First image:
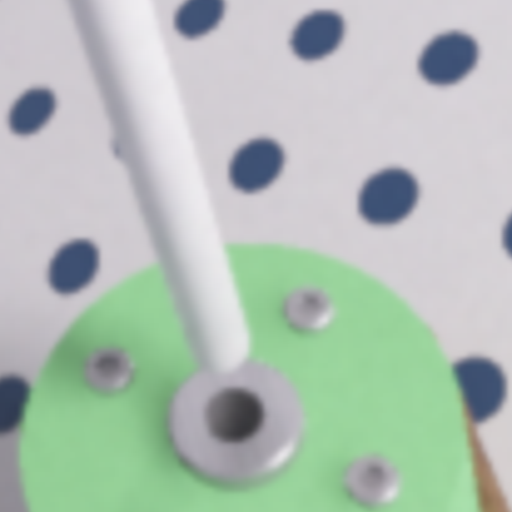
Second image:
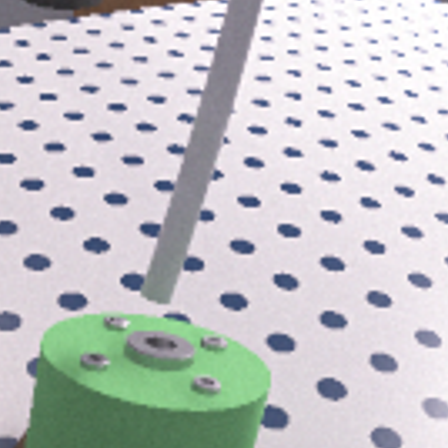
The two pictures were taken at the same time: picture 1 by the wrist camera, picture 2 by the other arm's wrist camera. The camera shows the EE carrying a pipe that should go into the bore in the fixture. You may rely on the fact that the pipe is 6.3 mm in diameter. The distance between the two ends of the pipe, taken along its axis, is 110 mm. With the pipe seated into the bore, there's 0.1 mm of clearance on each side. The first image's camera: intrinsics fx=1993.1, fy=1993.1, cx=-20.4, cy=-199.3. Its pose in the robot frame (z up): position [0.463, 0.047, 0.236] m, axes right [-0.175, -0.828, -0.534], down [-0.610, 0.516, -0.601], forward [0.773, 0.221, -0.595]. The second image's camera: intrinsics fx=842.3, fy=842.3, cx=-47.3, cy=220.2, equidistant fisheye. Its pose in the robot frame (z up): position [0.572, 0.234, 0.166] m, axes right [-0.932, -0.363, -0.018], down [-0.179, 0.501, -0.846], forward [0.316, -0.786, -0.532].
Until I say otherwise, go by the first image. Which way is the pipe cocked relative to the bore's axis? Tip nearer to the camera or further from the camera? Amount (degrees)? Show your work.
If it were straight, the pipe would be seen about 34° from end-on
It's seen about 26° from end-on
Its rear end leans 34 - 26 = 8° nearer to the camera, so its tip points further from the camera
So: Further, 8 degrees
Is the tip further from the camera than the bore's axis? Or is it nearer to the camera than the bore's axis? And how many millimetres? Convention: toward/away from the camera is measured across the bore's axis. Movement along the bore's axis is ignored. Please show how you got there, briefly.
The first image: tip at [218, 343], bore at [233, 414]
The second image: tip at [155, 297], bore at [160, 343]
Let g be the gap along the axis, d the offset away from the first image's camera, and s the offset to the right in the first image
s ≈ 0.6 mm
In the first image it looks 7.1 mm out along the axis: 0.53 g + 0.85 d = 7.1
In the second image it looks 8.6 mm out along the axis: 0.93 g + 0.03 d + 0.36 s = 8.6
Solving: g = 8.9 mm, d = 2.8 mm
So: Further, 2.8 mm
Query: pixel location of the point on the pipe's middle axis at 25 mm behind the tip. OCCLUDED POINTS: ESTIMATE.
[181, 227]
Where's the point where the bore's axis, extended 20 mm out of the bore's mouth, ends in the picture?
[201, 305]
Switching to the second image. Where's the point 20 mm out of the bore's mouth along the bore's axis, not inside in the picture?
[178, 246]
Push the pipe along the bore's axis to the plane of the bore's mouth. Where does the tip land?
[147, 339]
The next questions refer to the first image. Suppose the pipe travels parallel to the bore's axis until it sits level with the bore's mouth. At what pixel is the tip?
[232, 391]
